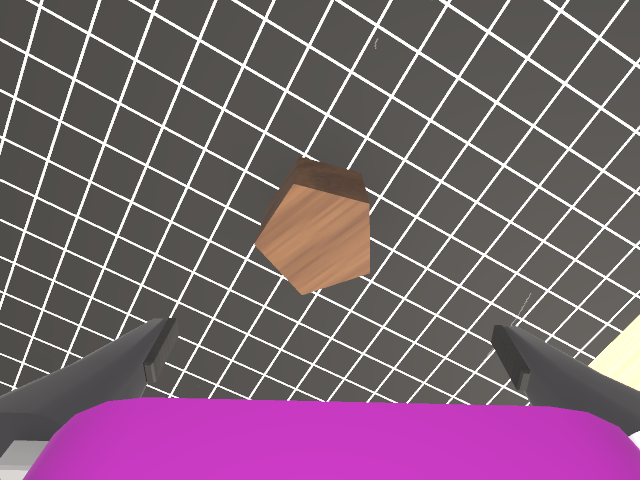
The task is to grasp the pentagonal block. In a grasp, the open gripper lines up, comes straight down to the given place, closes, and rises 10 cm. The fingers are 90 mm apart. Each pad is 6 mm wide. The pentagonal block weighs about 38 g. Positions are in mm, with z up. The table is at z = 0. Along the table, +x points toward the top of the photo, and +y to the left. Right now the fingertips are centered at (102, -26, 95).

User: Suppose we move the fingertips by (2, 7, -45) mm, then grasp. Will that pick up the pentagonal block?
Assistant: No
